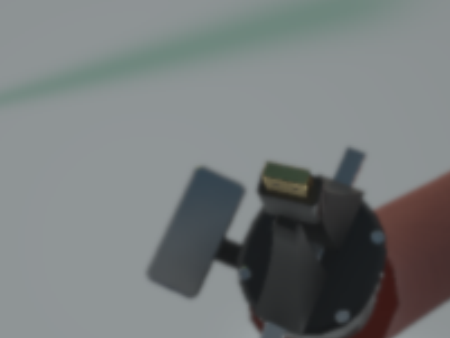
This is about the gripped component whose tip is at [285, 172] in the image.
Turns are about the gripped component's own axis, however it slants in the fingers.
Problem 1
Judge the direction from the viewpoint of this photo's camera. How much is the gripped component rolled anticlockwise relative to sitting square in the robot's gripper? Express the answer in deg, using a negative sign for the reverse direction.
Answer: 9
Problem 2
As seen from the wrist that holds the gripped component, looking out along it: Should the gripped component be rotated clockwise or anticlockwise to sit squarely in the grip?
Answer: anticlockwise
